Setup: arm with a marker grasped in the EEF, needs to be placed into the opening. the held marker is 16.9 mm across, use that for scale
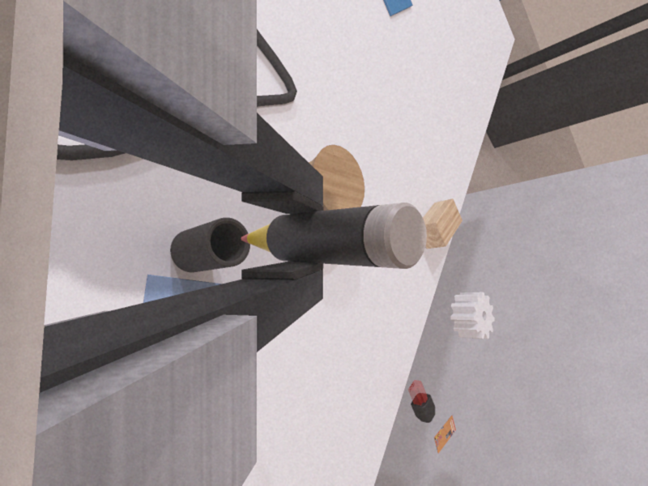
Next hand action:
Swing the marker's rear end 6 deg up in the image and 5 deg away from the camera, pivoting on its leading end. Then slide it straight in.
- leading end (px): [242, 238]
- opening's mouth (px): [229, 241]
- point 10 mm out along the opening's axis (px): [241, 239]
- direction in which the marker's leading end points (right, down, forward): [-0.64, 0.00, 0.77]
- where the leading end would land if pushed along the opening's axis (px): [229, 241]
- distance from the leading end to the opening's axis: 0.1 mm
